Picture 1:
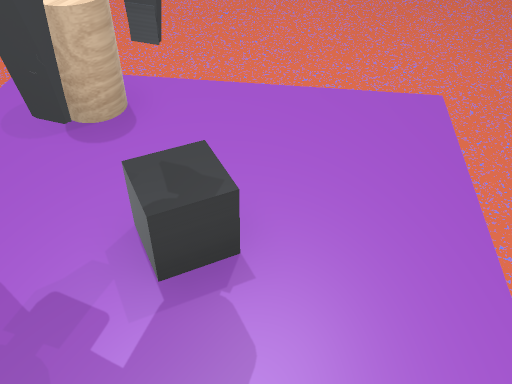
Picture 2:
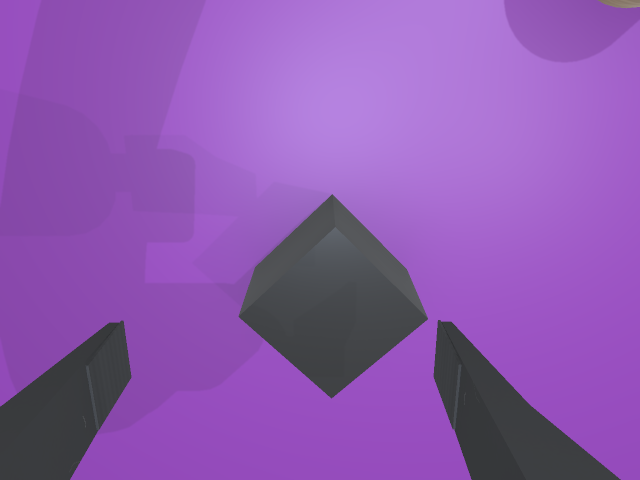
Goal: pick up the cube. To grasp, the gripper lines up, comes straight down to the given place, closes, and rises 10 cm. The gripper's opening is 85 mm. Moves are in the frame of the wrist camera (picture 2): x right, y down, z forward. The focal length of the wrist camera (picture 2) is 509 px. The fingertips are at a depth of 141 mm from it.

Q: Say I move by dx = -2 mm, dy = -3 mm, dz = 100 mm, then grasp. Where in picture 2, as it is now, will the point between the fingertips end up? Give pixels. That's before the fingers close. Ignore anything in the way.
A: [294, 298]

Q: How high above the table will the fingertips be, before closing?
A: 31 mm

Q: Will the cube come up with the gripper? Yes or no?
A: No

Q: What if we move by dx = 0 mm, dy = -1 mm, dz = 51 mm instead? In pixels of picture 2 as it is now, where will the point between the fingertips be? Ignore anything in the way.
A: [291, 316]

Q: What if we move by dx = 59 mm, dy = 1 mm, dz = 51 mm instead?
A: [447, 324]

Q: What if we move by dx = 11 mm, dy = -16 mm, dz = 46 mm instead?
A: [320, 277]

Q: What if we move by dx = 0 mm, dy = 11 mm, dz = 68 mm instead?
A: [294, 340]
